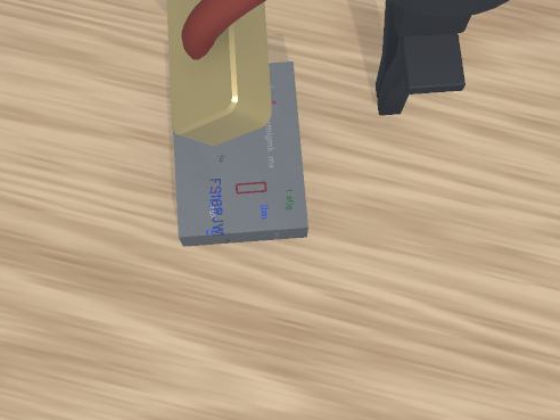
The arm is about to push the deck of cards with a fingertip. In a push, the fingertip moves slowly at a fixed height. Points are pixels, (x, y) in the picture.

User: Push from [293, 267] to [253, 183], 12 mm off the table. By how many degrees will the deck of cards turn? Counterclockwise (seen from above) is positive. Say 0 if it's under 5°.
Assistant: 0
